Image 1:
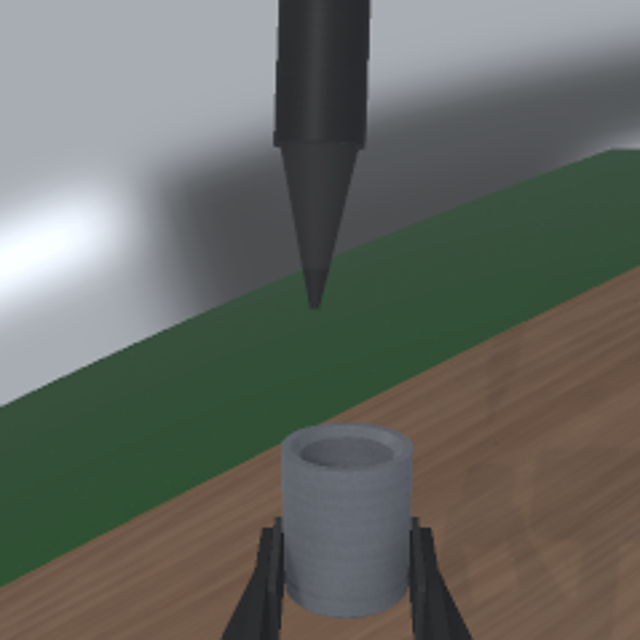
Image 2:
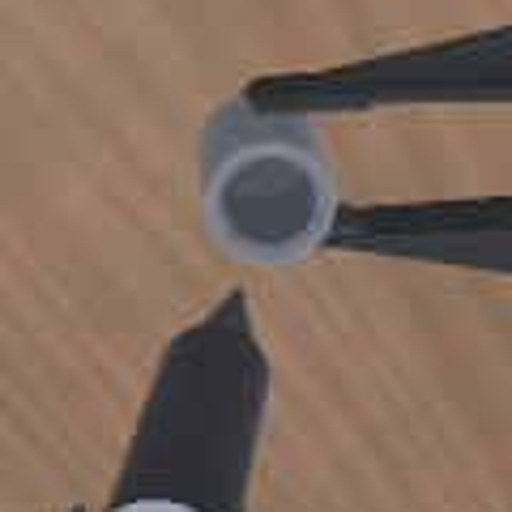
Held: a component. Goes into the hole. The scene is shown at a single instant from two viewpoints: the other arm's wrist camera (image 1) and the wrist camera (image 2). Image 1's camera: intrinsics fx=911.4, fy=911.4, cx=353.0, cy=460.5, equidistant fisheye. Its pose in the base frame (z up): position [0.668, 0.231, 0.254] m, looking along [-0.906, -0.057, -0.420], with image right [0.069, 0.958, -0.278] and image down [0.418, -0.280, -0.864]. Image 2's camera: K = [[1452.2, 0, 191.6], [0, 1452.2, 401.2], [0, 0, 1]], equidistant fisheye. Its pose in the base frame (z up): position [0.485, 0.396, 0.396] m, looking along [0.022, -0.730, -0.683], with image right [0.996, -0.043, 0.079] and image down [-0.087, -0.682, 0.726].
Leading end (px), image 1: [314, 309]
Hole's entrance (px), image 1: [346, 445]
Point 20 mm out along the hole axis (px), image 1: [347, 344]
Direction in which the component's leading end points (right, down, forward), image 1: [-0.03, 0.98, 0.22]
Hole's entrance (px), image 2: [269, 206]
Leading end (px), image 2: [238, 293]
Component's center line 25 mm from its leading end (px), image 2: [219, 356]
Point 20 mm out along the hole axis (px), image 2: [278, 249]
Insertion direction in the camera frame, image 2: [-0.03, -0.50, 0.86]
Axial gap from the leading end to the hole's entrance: 2.5 cm
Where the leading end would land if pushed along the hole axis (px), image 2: [230, 236]
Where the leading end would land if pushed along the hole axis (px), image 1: [315, 431]
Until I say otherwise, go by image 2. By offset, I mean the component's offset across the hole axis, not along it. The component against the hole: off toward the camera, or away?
away
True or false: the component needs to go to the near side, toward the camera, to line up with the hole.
True
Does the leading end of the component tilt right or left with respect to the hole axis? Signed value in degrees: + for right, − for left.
10
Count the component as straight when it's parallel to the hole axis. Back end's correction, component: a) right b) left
a
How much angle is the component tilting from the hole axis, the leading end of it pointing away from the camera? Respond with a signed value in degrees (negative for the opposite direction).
3
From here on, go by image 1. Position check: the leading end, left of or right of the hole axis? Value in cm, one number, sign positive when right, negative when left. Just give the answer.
-0.6
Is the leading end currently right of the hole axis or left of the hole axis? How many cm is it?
Left, 0.6 cm
